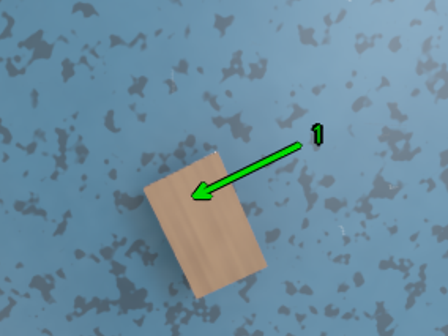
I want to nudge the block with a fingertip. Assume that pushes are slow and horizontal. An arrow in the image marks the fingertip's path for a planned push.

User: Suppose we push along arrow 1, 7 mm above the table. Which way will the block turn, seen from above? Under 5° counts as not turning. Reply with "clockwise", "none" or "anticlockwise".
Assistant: anticlockwise
